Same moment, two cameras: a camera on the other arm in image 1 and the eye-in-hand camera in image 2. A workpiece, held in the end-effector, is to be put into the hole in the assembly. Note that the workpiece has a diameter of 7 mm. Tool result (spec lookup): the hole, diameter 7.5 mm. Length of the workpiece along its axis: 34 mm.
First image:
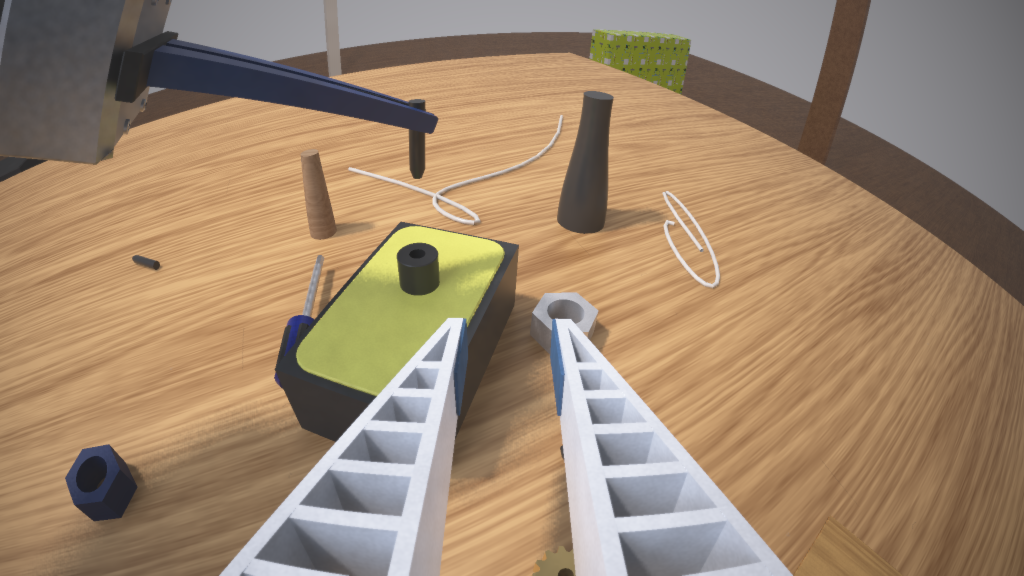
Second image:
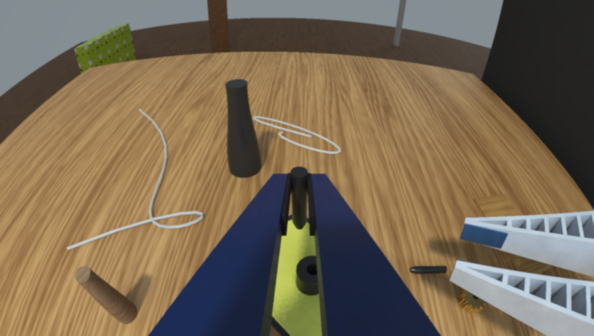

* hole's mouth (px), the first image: (417, 253)
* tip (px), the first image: (417, 177)
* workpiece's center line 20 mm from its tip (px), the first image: (416, 133)
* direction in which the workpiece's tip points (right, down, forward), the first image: [-0.07, 0.81, 0.59]
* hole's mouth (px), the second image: (313, 269)
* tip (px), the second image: (299, 226)
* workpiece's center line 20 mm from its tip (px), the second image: (299, 197)
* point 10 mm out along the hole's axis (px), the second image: (314, 260)
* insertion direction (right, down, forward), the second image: [-0.04, 0.74, 0.67]
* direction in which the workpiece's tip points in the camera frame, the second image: [0.00, 0.78, 0.63]
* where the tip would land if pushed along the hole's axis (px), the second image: (297, 260)
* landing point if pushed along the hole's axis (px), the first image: (421, 241)
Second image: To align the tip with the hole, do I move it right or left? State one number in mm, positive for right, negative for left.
9
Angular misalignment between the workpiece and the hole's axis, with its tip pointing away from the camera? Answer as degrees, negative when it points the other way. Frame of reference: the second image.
-2
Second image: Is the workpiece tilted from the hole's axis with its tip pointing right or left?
right
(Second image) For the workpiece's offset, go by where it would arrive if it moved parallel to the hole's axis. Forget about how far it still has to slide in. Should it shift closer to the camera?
Yes
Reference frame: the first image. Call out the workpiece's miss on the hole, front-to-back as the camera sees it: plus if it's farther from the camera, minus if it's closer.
+10 mm
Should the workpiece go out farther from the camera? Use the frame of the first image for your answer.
No
